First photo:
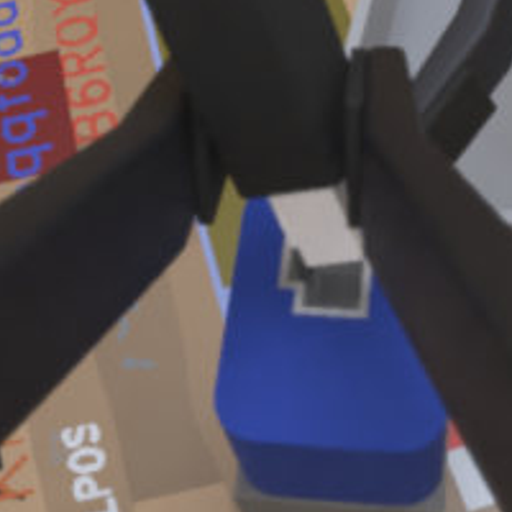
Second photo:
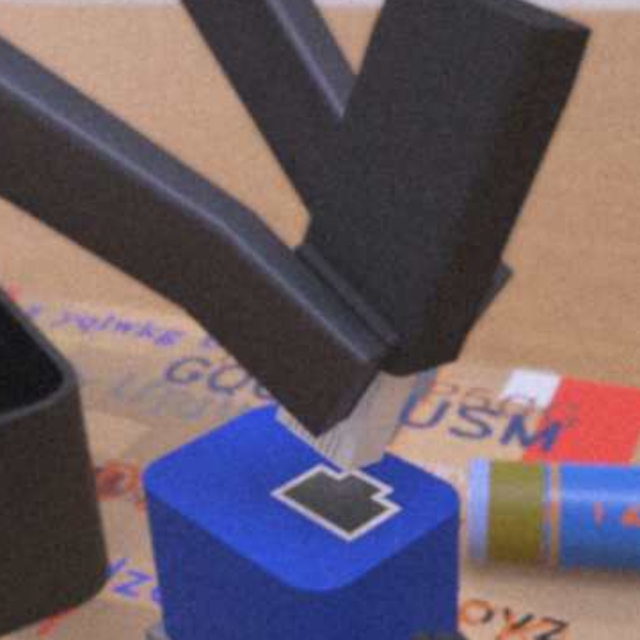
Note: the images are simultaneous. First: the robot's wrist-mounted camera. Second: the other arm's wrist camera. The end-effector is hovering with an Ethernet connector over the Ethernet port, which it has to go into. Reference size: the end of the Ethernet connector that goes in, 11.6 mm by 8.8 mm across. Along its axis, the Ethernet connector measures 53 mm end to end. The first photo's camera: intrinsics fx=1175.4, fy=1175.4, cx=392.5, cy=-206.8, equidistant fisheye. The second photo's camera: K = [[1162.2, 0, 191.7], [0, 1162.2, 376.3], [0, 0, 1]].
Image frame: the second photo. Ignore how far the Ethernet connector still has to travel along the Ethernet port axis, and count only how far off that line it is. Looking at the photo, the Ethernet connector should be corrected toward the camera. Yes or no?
No
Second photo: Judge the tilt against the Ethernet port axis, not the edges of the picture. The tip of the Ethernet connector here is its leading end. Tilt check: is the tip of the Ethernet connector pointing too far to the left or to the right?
left
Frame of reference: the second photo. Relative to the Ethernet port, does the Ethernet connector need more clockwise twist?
Yes.
